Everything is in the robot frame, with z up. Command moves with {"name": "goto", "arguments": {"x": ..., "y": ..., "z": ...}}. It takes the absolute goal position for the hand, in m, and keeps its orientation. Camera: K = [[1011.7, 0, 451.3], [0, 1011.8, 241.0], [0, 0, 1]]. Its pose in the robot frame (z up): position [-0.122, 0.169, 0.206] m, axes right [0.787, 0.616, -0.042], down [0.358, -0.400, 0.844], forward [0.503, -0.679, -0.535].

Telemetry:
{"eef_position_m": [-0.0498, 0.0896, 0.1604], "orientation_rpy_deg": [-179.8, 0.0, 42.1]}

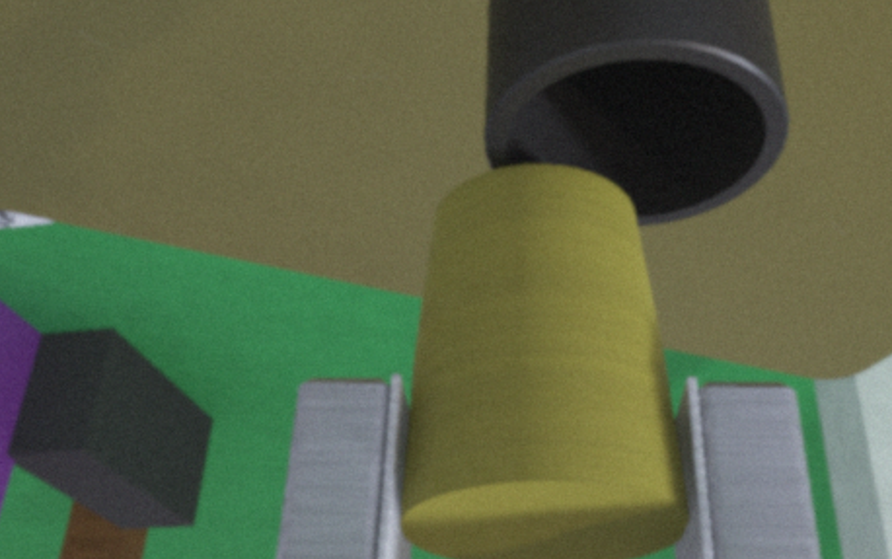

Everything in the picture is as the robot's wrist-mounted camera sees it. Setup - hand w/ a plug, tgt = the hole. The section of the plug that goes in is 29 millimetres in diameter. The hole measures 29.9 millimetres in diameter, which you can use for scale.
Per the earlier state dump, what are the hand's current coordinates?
[-0.0498, 0.0896, 0.1604]
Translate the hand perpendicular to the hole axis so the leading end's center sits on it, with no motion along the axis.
{"name": "goto", "arguments": {"x": -0.0495, "y": 0.1068, "z": 0.1604}}
